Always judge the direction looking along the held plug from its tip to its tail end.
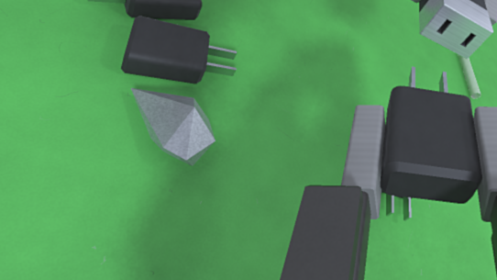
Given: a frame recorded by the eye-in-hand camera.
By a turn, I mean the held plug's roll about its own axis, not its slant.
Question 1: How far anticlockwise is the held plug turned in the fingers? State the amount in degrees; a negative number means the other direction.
11
